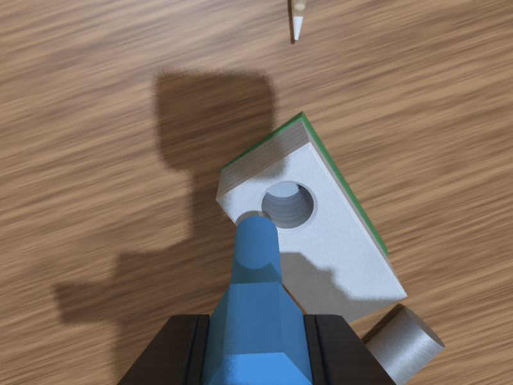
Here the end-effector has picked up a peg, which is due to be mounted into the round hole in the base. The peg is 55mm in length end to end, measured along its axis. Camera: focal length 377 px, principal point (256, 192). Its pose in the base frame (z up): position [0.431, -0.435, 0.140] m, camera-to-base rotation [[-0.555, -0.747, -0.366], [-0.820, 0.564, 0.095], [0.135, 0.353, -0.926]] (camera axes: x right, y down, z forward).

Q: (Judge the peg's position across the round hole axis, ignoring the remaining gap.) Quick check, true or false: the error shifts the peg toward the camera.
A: False
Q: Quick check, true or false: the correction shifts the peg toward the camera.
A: True
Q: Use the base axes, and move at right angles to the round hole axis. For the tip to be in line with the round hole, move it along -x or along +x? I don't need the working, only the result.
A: -x
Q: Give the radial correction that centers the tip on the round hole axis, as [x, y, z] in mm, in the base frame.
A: [-1.5, -11.1, 1.8]
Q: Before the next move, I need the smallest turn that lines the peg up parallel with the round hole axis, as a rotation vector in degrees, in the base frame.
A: [0, 0, 0]
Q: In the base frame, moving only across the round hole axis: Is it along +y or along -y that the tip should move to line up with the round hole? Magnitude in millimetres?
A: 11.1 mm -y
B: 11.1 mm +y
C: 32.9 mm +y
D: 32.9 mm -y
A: A
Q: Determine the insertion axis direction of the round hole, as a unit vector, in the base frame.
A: [0.00, -0.16, -0.99]
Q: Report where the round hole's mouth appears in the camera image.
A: (287, 208)
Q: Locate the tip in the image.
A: (256, 232)
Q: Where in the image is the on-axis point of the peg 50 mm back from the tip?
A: (256, 368)
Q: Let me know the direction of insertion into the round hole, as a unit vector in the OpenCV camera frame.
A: [0.00, -0.44, 0.90]
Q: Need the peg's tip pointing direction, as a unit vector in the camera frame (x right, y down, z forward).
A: [0.00, -0.44, 0.90]
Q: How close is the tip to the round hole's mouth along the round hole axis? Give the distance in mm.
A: 6.7 mm
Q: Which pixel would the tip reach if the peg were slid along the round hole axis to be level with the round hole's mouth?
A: (256, 221)
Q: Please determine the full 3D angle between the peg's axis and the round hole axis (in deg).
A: 0°
